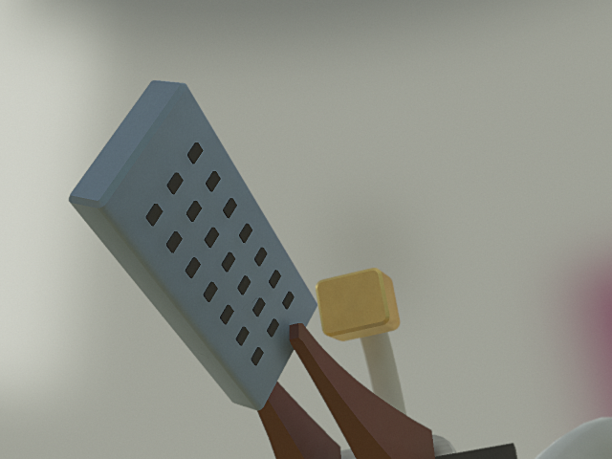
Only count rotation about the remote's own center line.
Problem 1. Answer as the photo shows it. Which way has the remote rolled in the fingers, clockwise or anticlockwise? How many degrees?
29 degrees clockwise

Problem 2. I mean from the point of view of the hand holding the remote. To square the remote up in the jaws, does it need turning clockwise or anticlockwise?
clockwise

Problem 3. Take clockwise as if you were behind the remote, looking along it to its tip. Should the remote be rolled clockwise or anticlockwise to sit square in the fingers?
clockwise
